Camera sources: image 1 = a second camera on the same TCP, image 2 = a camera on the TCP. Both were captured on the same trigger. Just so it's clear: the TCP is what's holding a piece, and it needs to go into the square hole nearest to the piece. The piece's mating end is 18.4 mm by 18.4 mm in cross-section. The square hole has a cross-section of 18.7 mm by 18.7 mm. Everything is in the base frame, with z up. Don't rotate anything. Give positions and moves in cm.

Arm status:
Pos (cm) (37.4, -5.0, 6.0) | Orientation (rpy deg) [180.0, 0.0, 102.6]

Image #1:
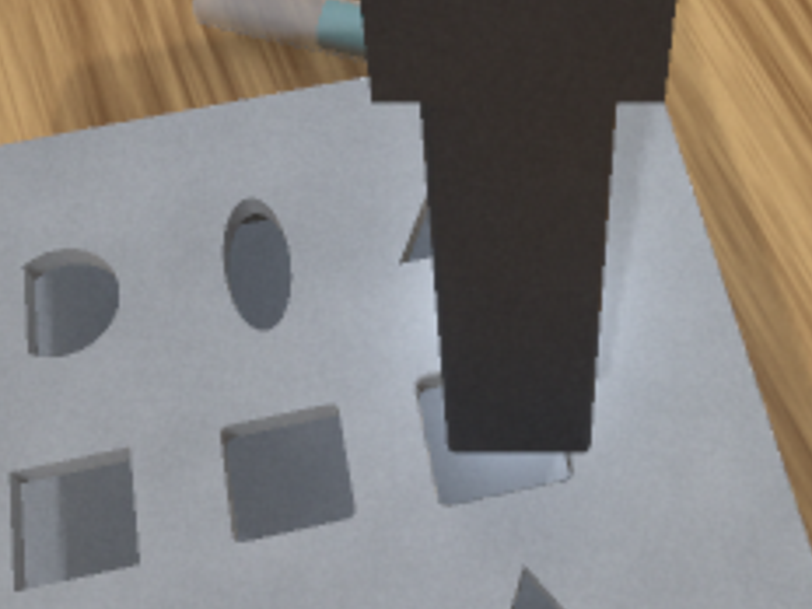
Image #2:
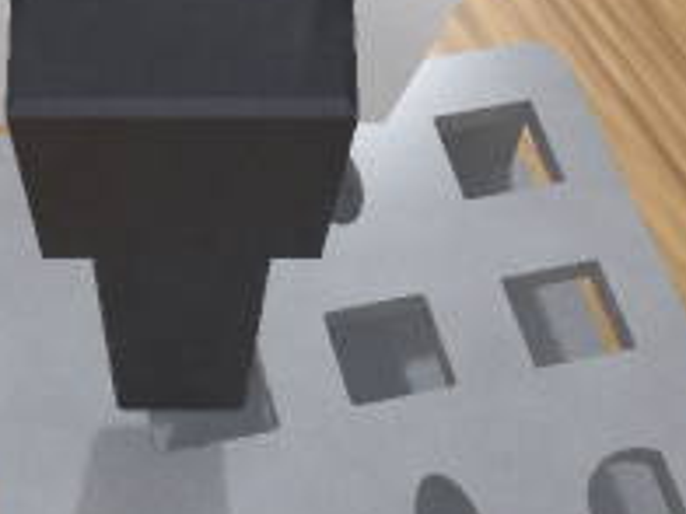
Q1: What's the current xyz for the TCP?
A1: (37.4, -5.0, 6.0)
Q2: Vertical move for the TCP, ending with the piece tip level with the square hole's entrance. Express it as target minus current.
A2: (0.0, 0.0, -1.2)
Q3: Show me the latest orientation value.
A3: [180.0, 0.0, 102.6]
